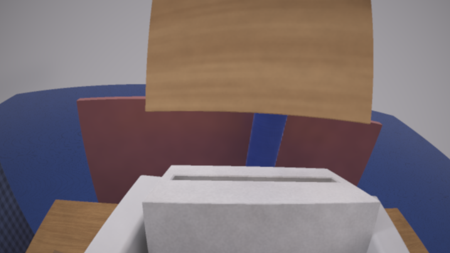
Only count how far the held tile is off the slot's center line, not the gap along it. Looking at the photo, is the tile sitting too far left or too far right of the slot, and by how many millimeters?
Too far left, 5 mm
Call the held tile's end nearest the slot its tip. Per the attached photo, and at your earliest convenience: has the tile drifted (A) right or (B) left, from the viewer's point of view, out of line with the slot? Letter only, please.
B
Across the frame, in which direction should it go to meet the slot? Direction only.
right
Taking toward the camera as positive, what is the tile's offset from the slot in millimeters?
21 mm
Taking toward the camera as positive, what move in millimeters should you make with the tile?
-21 mm
